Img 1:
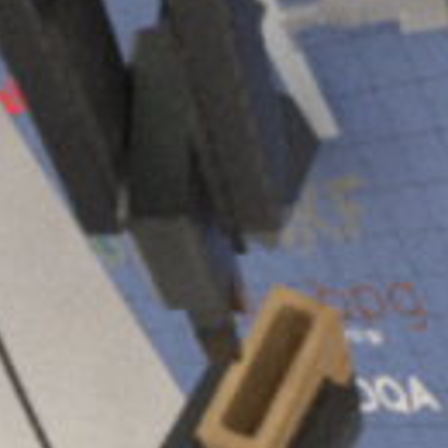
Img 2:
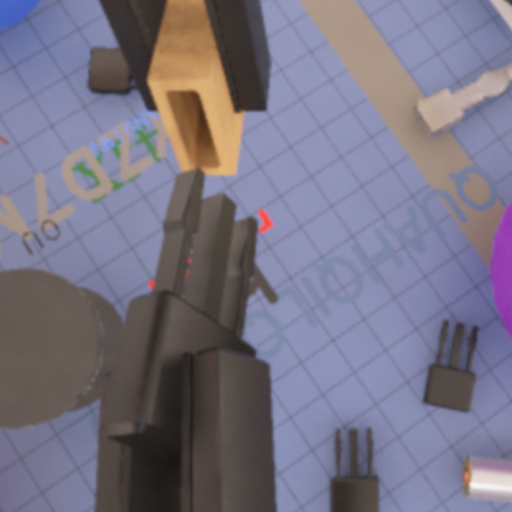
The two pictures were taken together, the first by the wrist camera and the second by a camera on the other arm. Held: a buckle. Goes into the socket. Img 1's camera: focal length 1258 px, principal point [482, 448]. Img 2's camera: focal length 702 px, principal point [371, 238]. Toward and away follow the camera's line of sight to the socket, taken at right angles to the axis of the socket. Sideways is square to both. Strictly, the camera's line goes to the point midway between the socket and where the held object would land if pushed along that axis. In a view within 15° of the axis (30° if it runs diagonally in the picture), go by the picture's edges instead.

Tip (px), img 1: [227, 301]
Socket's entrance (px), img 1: [267, 370]
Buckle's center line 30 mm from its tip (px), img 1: [181, 176]
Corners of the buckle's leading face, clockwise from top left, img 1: [212, 242], [247, 242], [243, 363], [207, 363]
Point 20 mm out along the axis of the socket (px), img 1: [240, 309]
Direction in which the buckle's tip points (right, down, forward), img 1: [-0.04, 0.30, 0.95]
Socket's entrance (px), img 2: [195, 131]
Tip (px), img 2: [219, 199]
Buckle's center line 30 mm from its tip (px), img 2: [188, 381]
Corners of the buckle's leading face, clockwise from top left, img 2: [175, 174], [199, 167], [259, 221], [237, 227]
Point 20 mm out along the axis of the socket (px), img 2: [176, 233]
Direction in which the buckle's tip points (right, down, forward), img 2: [0.03, -0.85, 0.53]
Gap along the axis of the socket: 12 mm
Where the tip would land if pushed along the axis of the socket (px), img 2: [227, 143]
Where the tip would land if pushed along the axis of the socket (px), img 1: [244, 337]
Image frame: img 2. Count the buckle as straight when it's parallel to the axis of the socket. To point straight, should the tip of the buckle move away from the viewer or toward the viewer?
away
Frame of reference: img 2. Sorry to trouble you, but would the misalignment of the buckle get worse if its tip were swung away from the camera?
No
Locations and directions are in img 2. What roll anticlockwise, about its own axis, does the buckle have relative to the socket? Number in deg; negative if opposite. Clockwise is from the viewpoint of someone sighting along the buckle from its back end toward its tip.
+24.8
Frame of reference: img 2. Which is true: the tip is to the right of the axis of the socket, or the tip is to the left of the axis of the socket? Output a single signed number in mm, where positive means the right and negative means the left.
+5
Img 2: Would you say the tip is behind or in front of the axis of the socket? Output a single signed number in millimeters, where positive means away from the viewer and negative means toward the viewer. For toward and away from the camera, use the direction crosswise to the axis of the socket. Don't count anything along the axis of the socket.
+1
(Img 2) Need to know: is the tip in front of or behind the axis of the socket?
Behind
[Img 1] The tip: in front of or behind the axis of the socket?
Behind
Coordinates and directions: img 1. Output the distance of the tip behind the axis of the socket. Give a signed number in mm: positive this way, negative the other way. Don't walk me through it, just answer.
+6
